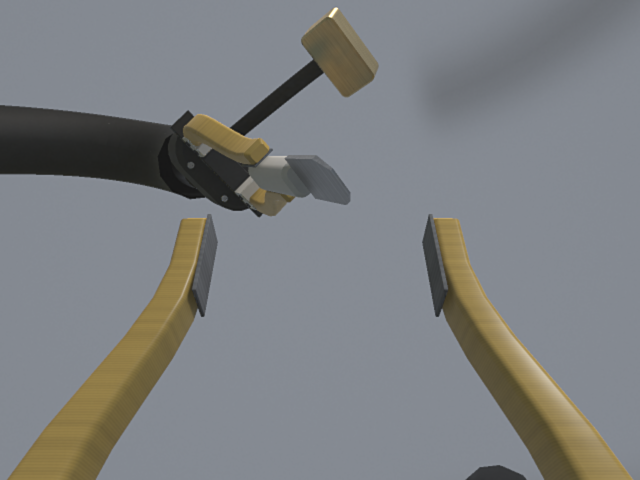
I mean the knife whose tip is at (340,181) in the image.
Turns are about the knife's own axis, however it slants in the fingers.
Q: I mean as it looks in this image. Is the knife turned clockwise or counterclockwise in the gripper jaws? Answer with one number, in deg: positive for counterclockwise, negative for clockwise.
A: -4

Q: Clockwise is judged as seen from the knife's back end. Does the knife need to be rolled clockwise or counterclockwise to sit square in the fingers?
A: clockwise

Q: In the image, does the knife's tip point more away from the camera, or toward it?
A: toward

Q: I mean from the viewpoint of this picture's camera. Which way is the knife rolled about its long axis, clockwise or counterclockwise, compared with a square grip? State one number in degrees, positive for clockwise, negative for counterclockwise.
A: +4

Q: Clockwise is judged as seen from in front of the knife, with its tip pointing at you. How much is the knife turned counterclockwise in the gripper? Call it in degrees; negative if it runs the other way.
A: -4
